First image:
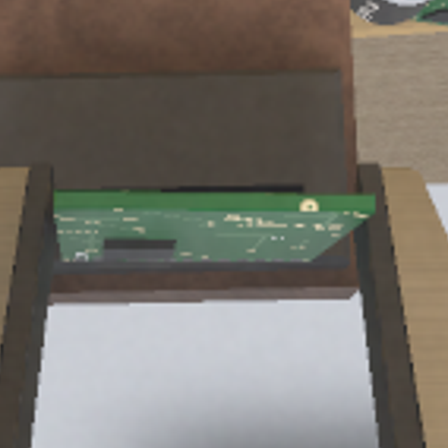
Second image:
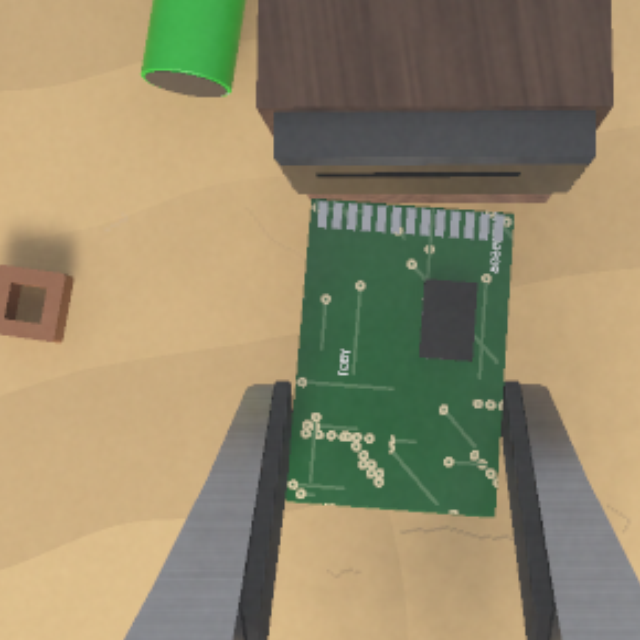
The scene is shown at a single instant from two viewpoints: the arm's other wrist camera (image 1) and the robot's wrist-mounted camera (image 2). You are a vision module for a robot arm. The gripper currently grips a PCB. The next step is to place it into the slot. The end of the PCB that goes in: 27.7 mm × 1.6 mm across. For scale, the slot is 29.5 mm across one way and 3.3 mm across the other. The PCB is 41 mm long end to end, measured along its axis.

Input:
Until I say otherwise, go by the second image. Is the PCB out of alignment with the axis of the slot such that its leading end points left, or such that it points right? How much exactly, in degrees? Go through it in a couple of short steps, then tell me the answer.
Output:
Leading end at (412, 206)
30 mm back along its center line: (396, 427)
If it were straight, that would be at (413, 428)
The difference has a component of 17.0 px left
At about 7.49 px/mm, that's 17.0 / 7.49 = 2.3 mm
Its back end leans asin(2.3 / 30) = 4° that way, so its leading end points right
Answer: Right, 4°

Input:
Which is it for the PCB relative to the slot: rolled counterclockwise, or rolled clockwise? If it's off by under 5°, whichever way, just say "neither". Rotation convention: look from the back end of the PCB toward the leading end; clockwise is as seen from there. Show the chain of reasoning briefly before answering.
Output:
Across its leading end, its midline runs from (312, 198) to (514, 213)
Matched to the slot, that would run from (312, 199) to (514, 213)
So it's rolled about 1° clockwise
Answer: neither

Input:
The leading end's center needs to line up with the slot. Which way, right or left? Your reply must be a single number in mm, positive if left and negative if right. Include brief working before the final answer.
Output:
Leading end at (412, 206), slot at (417, 174)
Gap along the axis ≈ 5.8 mm
Pushed straight in, it lands at (412, 164)
Its miss has a component of 5.0 px left
Scale that way ≈ 7.1 px/mm
Offset = 5.0 / 7.1 = 0.7 mm
Answer: -0.7

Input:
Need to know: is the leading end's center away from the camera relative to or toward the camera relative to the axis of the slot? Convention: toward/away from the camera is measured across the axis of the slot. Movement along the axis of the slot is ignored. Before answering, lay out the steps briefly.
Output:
Leading end at (412, 206), slot at (417, 174)
Gap along the axis ≈ 5.8 mm
Pushed straight in, it lands at (412, 164)
Its miss has a component of 10.2 px toward the camera
Scale that way ≈ 1.49 px/mm
Offset = 10.2 / 1.49 = 6.8 mm
Answer: Toward
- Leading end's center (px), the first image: (185, 254)
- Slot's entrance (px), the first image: (179, 201)
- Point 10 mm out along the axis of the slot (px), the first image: (178, 187)
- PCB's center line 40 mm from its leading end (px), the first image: (215, 202)
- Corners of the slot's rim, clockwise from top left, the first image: (54, 189), (304, 184), (305, 212), (54, 217)
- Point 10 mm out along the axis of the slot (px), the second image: (418, 243)
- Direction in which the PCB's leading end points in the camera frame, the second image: [0.08, -0.99, 0.11]
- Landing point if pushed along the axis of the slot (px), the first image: (186, 260)

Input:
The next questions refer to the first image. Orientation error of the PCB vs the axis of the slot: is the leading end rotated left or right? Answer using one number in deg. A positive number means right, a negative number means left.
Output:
-4

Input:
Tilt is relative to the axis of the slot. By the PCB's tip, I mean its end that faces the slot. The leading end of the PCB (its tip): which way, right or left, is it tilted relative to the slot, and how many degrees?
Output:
Left, 4°

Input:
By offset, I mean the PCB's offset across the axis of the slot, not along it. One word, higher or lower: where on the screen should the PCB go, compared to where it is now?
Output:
higher

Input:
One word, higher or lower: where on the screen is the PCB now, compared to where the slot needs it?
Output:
lower
